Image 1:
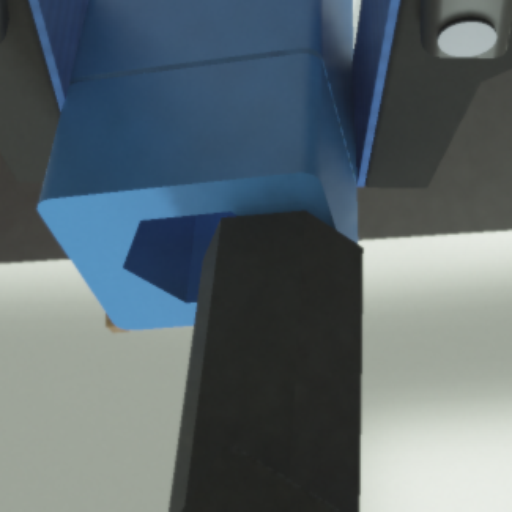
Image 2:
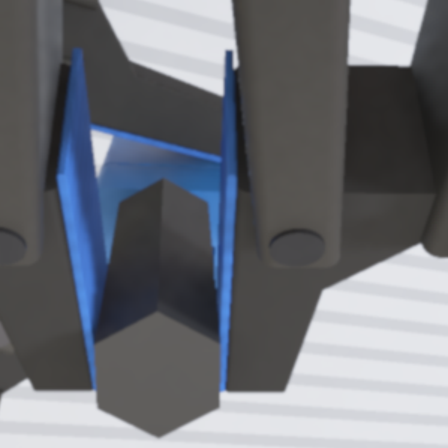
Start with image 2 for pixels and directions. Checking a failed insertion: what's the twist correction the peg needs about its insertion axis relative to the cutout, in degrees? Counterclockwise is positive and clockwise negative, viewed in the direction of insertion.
-2°
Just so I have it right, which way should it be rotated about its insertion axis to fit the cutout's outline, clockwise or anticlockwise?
Clockwise
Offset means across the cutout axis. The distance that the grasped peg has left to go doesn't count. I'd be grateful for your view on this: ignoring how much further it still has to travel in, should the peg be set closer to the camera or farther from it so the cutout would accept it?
farther
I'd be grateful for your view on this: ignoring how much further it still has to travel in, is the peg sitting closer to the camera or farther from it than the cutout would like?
closer
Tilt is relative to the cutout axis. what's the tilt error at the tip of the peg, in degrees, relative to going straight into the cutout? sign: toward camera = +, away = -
+2°
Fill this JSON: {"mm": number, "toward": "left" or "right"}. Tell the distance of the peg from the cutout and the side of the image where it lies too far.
{"mm": 1.1, "toward": "left"}
